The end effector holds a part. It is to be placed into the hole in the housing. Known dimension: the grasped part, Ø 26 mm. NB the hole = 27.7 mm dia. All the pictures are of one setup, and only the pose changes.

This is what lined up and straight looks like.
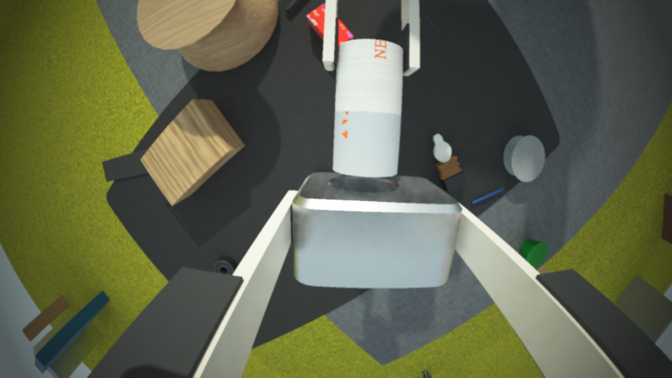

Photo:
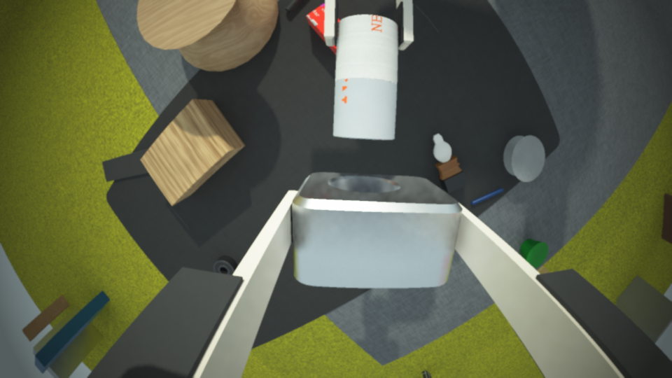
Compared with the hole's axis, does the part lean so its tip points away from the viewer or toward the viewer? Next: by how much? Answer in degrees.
0°
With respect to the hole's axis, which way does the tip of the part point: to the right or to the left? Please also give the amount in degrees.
0°

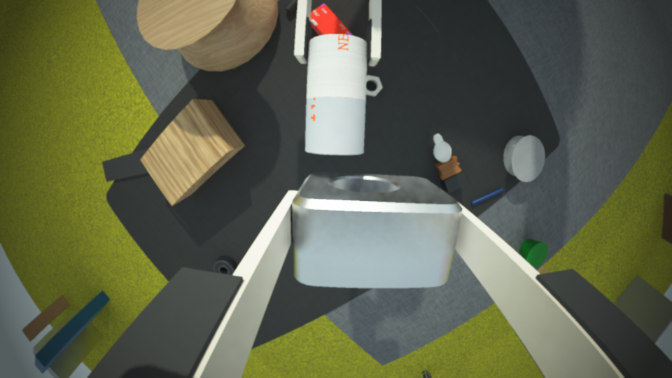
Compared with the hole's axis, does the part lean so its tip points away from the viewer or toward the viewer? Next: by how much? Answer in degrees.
toward, 1°
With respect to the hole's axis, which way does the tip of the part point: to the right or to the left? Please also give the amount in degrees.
0°

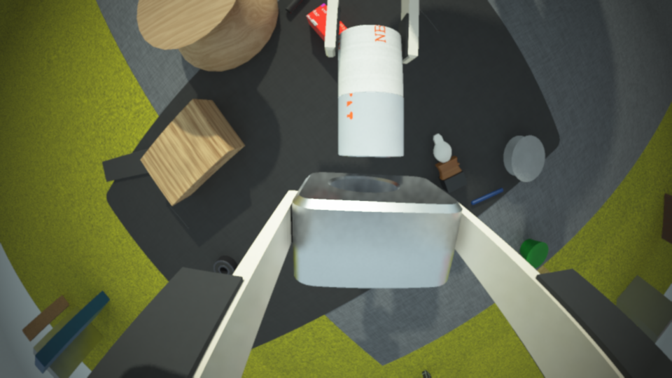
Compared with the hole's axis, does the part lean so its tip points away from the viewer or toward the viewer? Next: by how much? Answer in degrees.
toward, 5°
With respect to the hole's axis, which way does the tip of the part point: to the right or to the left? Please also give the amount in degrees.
right, 3°

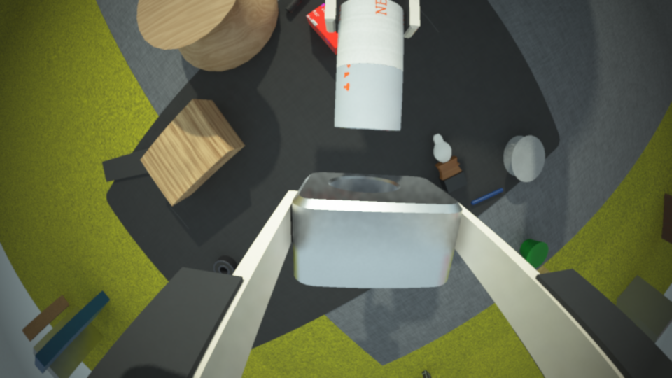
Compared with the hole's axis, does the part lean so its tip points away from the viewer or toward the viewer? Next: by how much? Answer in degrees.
0°
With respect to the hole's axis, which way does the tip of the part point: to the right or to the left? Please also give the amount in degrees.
0°

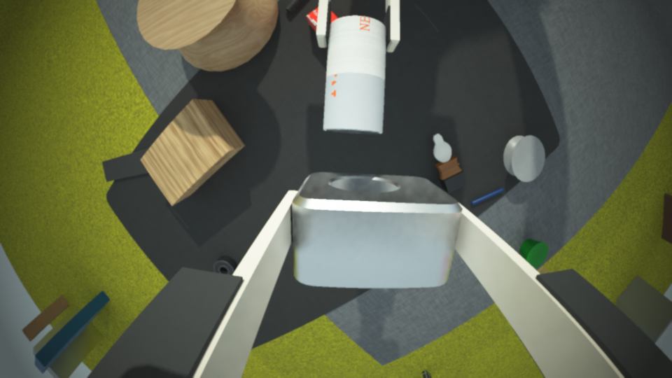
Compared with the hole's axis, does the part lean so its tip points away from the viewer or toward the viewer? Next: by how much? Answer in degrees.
toward, 5°
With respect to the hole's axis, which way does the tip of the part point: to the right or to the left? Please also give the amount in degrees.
0°
